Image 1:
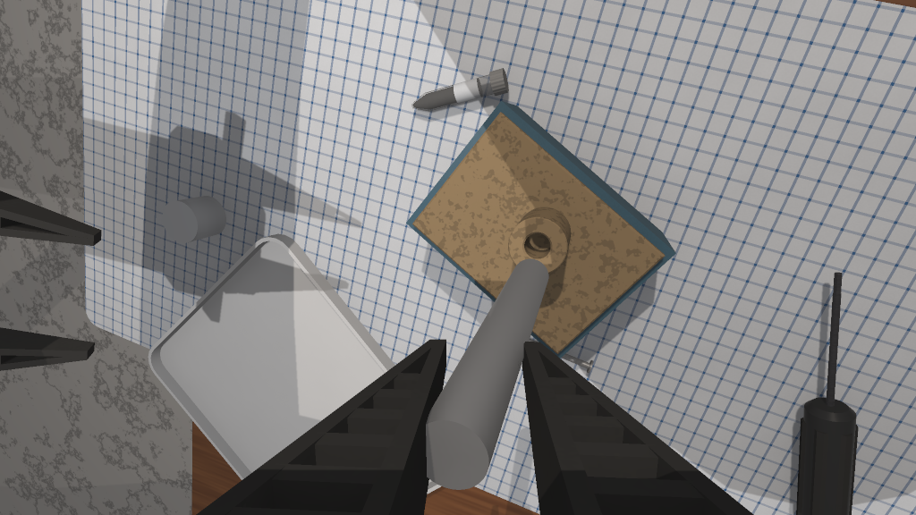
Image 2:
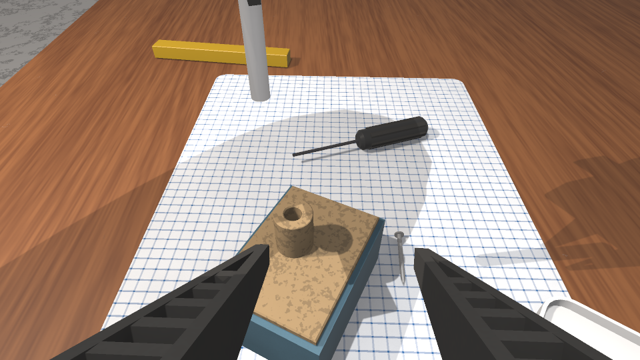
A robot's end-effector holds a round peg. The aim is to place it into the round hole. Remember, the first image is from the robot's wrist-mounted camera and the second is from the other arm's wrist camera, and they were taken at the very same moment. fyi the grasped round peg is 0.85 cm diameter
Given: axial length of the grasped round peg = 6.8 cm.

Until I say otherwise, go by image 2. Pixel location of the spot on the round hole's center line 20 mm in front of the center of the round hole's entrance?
(291, 188)
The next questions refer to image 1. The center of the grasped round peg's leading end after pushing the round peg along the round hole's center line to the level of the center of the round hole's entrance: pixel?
(555, 221)
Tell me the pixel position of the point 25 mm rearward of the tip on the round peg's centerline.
(514, 313)
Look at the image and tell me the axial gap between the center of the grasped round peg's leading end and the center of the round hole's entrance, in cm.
7.38
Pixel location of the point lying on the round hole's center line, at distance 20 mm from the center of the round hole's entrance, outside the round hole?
(530, 259)
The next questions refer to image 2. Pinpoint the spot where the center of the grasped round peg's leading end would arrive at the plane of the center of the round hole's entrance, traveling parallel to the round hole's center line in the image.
(273, 207)
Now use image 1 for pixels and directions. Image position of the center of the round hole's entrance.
(537, 246)
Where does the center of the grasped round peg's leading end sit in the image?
(530, 276)
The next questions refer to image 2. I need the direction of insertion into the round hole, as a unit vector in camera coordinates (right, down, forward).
[-0.01, 0.73, 0.69]
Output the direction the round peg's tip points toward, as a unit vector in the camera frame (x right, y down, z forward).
[-0.01, 0.73, 0.69]
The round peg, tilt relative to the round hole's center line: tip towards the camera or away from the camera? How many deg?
0°
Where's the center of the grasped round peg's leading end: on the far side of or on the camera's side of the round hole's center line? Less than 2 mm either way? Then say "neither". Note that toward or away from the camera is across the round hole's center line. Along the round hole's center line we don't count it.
Far side
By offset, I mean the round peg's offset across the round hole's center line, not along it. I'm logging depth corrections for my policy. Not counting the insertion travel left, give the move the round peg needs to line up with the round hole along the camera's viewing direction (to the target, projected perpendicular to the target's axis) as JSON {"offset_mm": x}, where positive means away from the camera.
{"offset_mm": -5.5}
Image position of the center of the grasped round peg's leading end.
(260, 96)
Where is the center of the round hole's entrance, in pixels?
(293, 213)
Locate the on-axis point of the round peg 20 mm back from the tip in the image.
(255, 53)
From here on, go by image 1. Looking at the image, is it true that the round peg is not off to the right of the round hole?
No
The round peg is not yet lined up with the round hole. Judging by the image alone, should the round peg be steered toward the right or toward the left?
Toward the left
